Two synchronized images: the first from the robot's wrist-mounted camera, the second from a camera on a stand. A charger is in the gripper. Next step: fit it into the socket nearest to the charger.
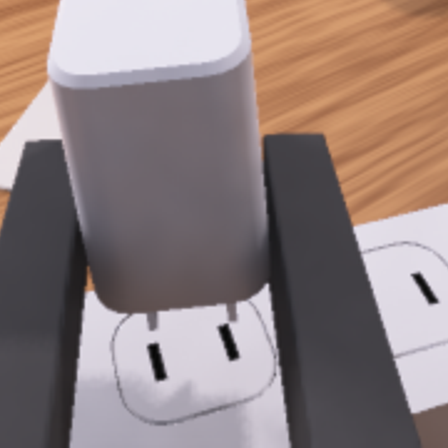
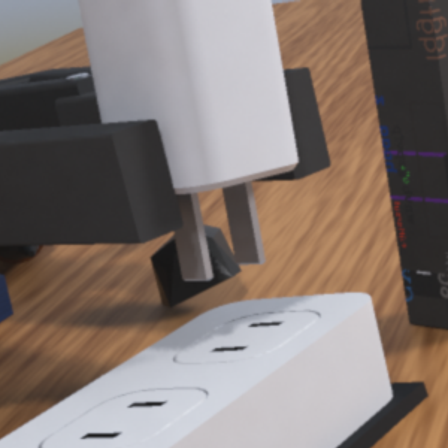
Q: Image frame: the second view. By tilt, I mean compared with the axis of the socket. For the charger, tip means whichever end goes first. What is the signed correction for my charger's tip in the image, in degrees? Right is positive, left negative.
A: 4°
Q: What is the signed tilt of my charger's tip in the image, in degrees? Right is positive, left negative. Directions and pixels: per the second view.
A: -4°
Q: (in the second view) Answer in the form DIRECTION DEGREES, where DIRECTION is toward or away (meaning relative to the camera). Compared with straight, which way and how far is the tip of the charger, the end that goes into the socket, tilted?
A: toward 5
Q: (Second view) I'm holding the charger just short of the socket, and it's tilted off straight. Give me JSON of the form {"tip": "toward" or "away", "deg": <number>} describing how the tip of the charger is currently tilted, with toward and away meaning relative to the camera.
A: {"tip": "toward", "deg": 5}
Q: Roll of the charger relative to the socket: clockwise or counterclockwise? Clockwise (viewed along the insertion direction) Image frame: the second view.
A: Clockwise
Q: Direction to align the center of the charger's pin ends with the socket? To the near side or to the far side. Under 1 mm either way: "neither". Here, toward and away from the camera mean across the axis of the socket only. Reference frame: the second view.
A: Near side
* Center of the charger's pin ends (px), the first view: (193, 310)
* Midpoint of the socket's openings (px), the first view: (193, 351)
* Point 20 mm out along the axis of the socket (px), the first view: (192, 264)
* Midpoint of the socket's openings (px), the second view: (247, 336)
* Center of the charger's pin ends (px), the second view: (224, 272)
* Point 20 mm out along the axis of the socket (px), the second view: (220, 228)
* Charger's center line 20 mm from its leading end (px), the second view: (204, 159)
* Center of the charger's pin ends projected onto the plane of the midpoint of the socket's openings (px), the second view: (241, 336)
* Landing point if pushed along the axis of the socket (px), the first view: (193, 361)
